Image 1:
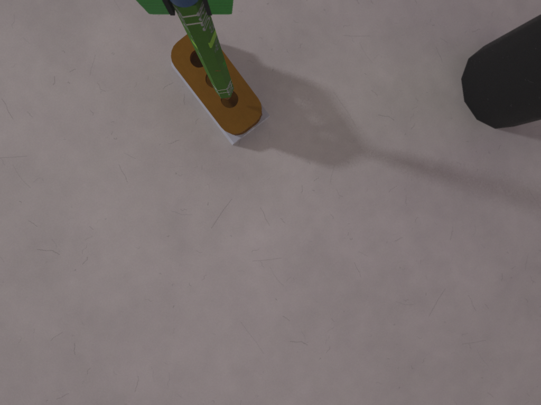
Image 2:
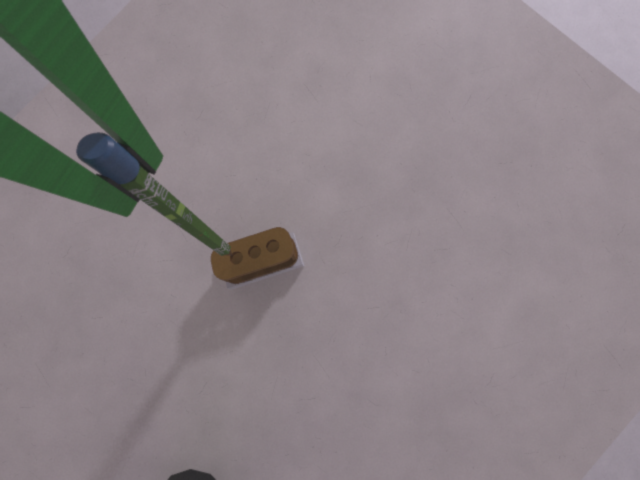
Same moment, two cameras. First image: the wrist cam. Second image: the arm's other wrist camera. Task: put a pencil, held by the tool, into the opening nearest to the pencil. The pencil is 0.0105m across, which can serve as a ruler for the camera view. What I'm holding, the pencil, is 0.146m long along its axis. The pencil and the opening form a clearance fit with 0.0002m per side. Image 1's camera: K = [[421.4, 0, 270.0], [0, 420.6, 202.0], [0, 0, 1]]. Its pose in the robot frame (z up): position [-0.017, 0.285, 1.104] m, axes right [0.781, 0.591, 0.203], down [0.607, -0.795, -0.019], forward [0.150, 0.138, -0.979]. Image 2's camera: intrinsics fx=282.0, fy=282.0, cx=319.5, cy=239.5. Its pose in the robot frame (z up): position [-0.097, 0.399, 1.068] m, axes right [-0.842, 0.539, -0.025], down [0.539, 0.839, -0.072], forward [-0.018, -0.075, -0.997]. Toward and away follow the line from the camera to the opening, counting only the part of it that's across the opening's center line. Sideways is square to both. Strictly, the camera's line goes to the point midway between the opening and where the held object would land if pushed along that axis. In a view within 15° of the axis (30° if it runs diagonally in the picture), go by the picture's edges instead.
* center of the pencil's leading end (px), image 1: [228, 99]
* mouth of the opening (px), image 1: [229, 99]
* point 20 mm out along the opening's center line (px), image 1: [226, 95]
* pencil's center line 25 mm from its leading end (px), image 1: [224, 87]
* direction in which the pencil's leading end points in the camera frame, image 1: [0.00, 0.00, 1.00]
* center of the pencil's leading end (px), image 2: [231, 255]
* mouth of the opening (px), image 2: [236, 257]
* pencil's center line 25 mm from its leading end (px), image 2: [222, 247]
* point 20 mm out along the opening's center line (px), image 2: [226, 251]
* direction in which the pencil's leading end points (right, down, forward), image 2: [-0.03, 0.27, 0.96]
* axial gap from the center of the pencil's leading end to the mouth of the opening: 7.5 mm
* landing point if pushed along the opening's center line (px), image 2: [235, 257]
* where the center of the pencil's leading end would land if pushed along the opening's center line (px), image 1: [229, 100]

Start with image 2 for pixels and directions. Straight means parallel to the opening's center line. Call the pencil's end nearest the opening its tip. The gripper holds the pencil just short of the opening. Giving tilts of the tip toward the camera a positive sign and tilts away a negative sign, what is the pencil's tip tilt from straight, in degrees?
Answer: -7°

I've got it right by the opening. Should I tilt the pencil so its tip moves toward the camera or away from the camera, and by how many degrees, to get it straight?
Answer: Tip toward the camera, 7°
